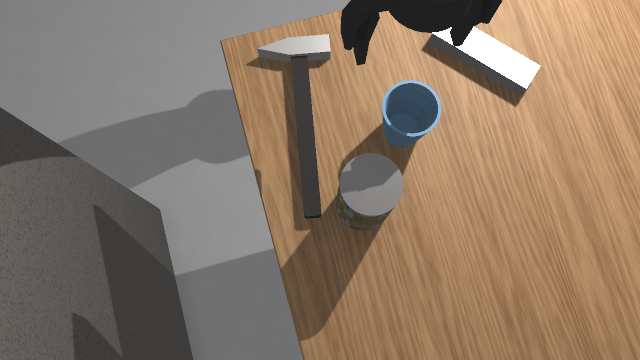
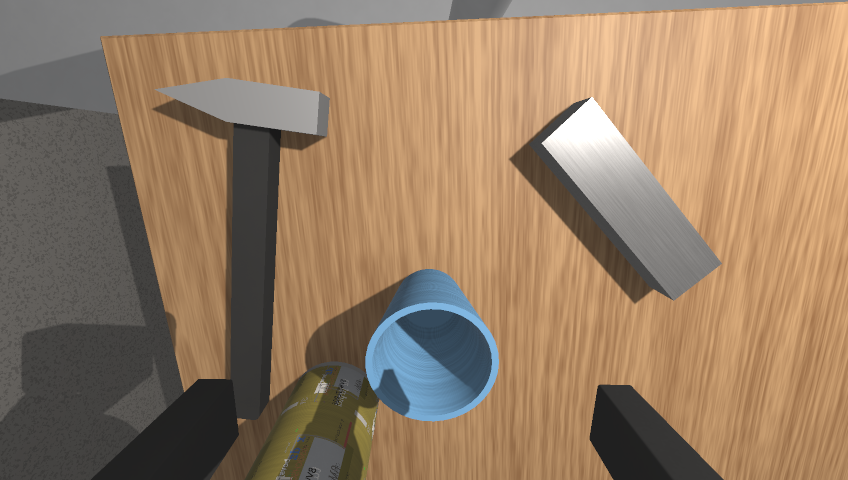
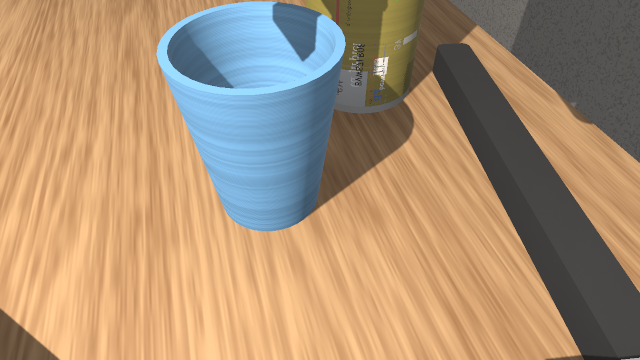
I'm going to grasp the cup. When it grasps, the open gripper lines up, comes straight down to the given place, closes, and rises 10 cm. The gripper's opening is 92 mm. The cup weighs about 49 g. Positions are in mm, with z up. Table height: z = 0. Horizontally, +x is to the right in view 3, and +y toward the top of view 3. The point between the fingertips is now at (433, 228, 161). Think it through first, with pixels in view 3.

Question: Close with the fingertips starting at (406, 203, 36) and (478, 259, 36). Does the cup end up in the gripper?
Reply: Open fingertips: (214, 254) and (407, 145)
Their height above the table: 36 mm
Way in: clear.
The fingers overlap it by 45 mm from their tips.
They meet a corner or a slope.
That's too steep for friction to hold.
Answer: No.
